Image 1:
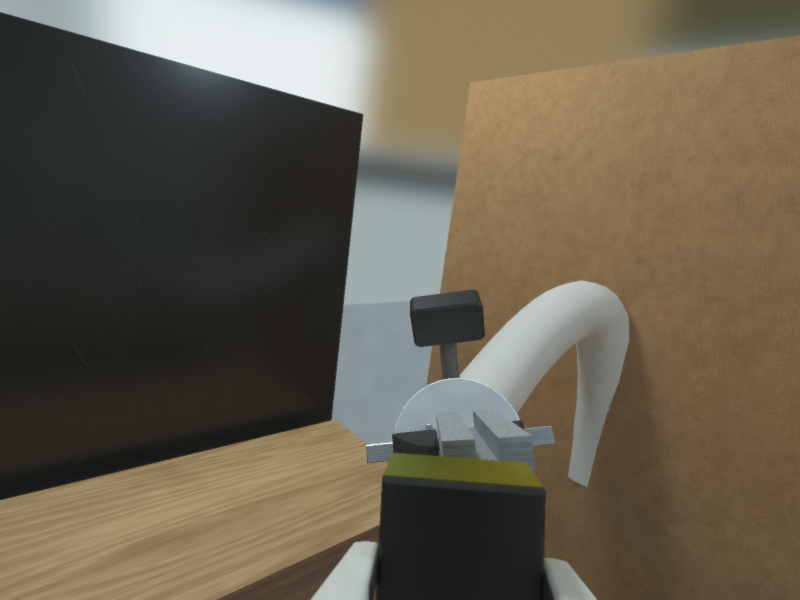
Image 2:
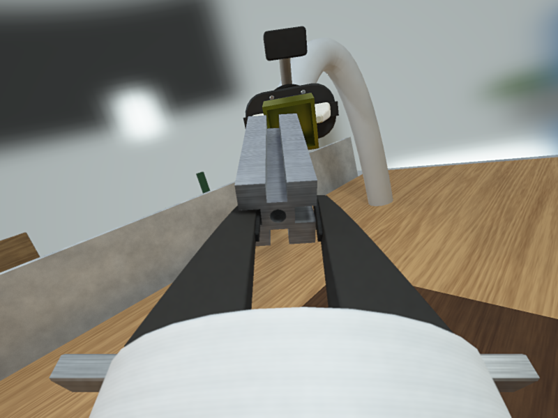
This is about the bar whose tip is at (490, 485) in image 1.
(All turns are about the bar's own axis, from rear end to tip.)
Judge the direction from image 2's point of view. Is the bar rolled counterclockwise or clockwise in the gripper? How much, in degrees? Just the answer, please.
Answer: Counterclockwise, 3°

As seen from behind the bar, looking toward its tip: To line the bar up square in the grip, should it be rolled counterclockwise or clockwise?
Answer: Clockwise
